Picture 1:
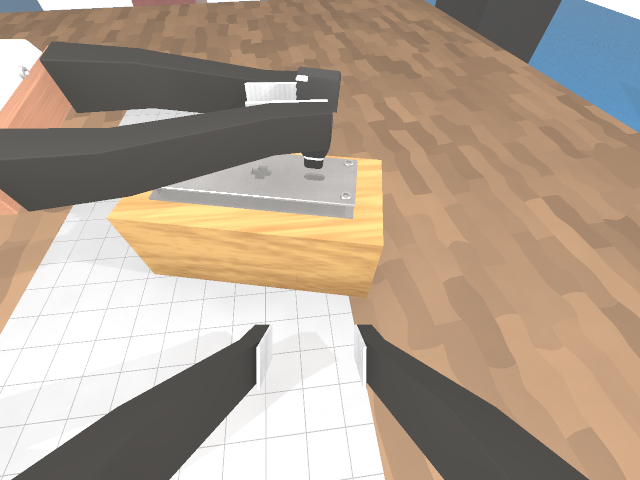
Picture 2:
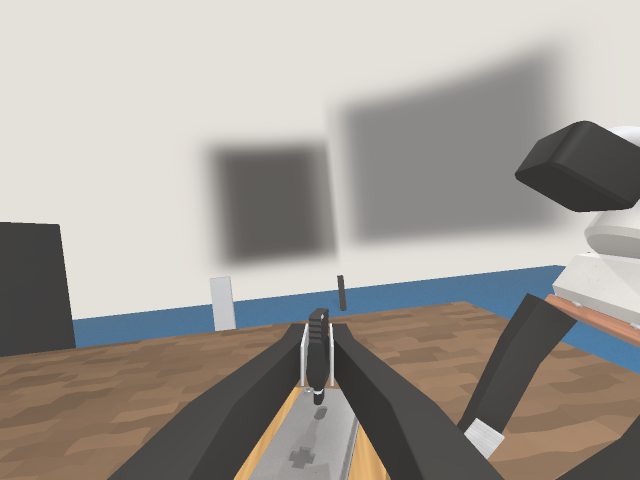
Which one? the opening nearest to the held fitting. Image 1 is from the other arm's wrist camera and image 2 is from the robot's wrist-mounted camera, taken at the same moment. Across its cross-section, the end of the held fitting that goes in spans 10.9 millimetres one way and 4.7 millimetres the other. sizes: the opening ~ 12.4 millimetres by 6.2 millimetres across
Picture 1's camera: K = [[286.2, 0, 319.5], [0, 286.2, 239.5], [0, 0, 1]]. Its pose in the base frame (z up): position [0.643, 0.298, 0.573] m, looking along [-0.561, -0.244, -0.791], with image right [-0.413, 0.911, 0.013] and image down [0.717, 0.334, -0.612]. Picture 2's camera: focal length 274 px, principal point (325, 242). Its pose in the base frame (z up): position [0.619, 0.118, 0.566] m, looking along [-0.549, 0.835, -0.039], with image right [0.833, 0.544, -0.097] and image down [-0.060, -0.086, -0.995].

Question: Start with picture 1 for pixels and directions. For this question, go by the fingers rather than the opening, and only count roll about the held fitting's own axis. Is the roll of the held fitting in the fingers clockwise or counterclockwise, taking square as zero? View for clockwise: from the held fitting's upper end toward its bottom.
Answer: clockwise
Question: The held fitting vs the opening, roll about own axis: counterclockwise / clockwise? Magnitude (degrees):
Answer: counterclockwise, 2°
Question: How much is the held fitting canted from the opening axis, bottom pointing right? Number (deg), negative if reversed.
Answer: -3
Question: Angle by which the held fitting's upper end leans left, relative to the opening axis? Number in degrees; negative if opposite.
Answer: -3
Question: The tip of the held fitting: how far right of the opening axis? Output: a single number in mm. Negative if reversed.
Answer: -0.7
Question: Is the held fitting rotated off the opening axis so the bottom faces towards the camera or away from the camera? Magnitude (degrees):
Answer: away, 5°
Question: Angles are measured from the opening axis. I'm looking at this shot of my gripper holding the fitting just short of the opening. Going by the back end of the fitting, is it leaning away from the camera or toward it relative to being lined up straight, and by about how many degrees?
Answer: Toward the camera, 5°
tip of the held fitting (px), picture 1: (313, 165)
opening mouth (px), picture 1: (314, 176)
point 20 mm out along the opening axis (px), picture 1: (314, 147)
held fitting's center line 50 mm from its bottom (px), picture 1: (318, 76)
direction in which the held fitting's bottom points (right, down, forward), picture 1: [-0.07, 0.54, 0.84]
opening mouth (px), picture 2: (320, 412)
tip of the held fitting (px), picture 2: (319, 400)
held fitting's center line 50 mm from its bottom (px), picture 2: (319, 313)
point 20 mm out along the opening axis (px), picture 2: (317, 379)
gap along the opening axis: 7.9 mm
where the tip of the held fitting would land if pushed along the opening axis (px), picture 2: (320, 413)
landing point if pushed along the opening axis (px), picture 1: (313, 176)
